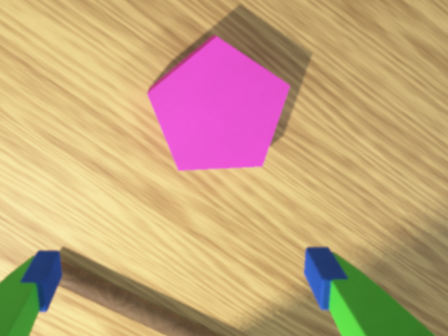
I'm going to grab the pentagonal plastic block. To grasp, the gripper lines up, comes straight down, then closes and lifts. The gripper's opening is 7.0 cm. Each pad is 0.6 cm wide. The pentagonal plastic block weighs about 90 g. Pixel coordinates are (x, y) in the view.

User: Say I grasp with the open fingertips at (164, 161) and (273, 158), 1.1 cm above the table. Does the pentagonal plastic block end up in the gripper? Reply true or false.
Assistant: true
